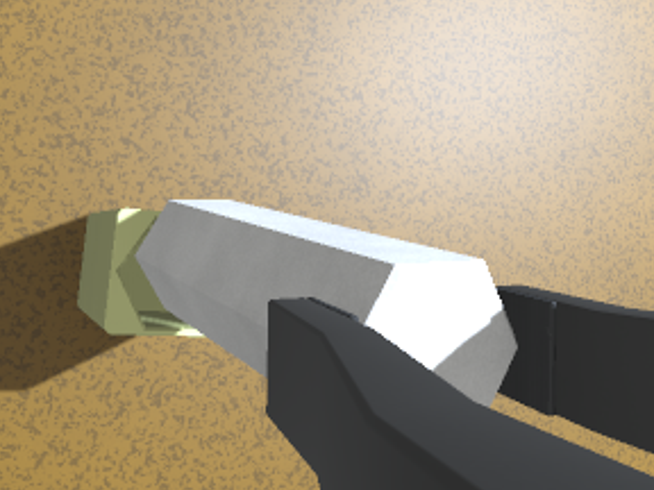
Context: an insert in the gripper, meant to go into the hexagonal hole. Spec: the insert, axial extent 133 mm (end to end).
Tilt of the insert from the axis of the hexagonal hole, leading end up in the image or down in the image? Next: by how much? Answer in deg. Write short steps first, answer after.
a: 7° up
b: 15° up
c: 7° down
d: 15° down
Leading end at (196, 252)
50 mm back along its center line: (257, 279)
If it were straight, that would be at (240, 258)
The difference has a component of 21.5 px down in the image
At about 3.73 px/mm, that's 21.5 / 3.73 = 5.8 mm
Its back end leans asin(5.8 / 50) = 7° that way, so its leading end points up in the image
Answer: a
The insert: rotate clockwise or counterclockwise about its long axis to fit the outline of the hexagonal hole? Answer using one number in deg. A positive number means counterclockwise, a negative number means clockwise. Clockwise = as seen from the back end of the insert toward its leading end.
-6
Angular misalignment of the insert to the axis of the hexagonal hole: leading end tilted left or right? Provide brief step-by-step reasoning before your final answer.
Leading end at (196, 252)
50 mm back along its center line: (257, 279)
If it were straight, that would be at (240, 258)
The difference has a component of 18.0 px right
At about 3.59 px/mm, that's 18.0 / 3.59 = 5.0 mm
Its back end leans asin(5.0 / 50) = 6° that way, so its leading end points left
Answer: left
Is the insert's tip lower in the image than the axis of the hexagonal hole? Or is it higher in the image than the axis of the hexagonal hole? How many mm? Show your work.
Leading end at (196, 252), hexagonal hole at (183, 274)
Gap along the axis ≈ 5.3 mm
Pushed straight in, it lands at (192, 252)
Its miss has a component of 22.1 px up in the image
Scale that way ≈ 3.05 px/mm
Offset = 22.1 / 3.05 = 7.2 mm
Answer: 7.2 mm higher
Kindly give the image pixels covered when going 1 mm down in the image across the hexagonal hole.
3.1
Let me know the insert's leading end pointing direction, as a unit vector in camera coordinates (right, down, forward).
[-0.53, -0.05, 0.84]
